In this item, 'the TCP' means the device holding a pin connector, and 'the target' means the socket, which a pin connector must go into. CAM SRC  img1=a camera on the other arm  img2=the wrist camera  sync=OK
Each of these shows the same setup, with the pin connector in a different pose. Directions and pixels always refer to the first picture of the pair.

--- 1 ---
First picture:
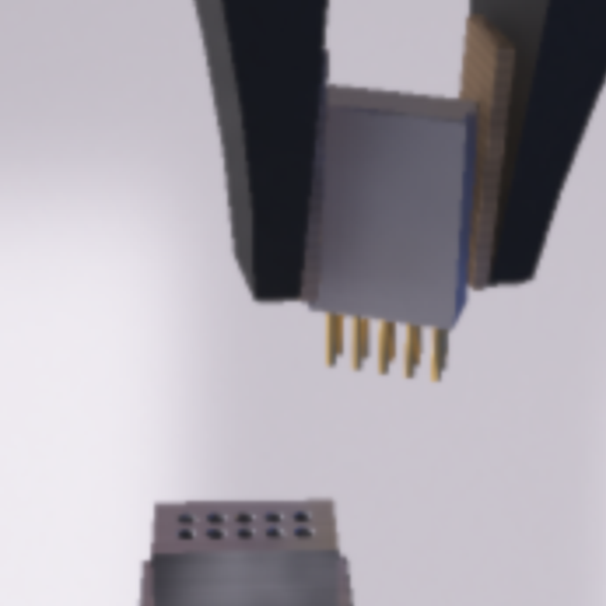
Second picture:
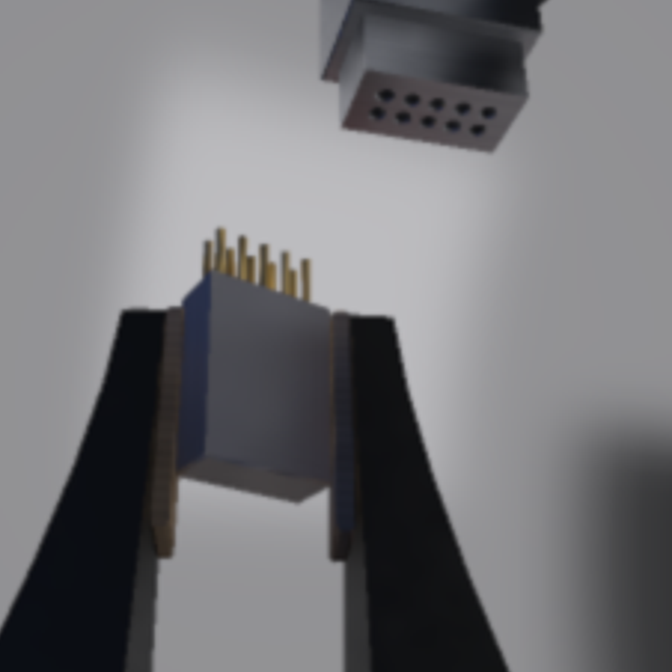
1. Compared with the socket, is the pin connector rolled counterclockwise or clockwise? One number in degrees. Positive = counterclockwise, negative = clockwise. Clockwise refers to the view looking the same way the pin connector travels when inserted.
-19
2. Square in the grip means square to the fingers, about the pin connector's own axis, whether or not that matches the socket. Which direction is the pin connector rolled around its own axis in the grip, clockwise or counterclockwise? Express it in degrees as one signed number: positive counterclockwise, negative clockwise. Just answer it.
-30
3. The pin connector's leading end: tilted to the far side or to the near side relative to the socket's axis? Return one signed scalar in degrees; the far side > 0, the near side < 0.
+1
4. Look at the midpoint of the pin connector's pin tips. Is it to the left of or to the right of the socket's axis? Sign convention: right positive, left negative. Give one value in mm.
+12.7
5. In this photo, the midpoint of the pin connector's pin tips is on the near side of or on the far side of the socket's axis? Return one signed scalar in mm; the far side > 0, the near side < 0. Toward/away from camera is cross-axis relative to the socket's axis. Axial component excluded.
+16.6
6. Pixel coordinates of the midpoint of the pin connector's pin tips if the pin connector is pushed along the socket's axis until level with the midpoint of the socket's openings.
(383, 437)

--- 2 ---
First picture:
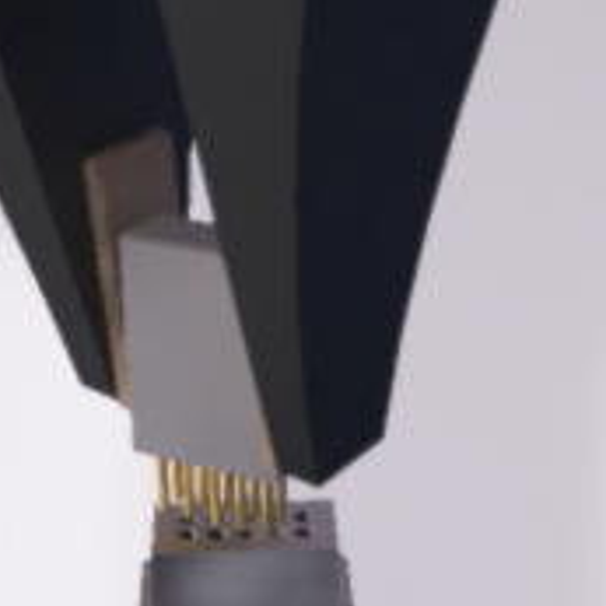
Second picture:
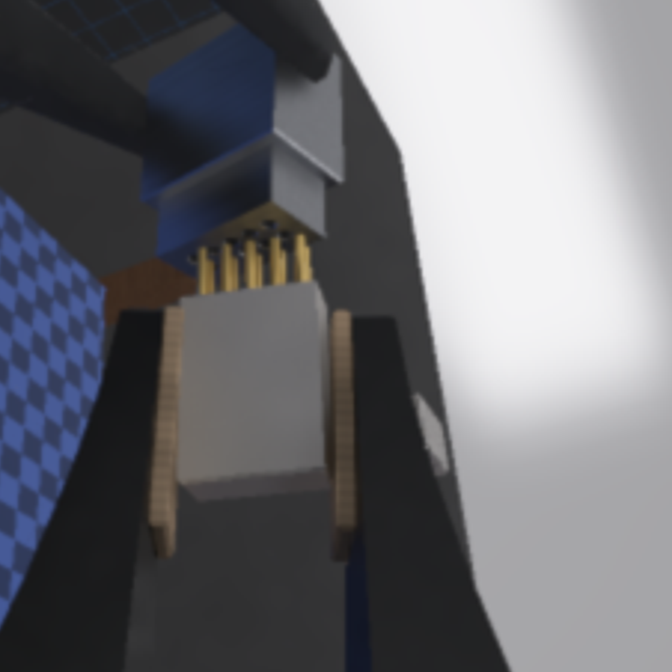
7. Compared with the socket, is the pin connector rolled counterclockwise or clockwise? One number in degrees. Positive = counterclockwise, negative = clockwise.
-27
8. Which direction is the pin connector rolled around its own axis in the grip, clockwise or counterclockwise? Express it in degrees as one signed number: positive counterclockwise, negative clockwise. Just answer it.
+14
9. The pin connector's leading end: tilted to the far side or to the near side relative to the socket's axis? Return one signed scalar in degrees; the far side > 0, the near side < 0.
-2
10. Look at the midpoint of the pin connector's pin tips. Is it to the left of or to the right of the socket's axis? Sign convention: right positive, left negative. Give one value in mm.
-1.9
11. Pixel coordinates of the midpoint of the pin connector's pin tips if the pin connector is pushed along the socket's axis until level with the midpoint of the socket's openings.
(223, 525)
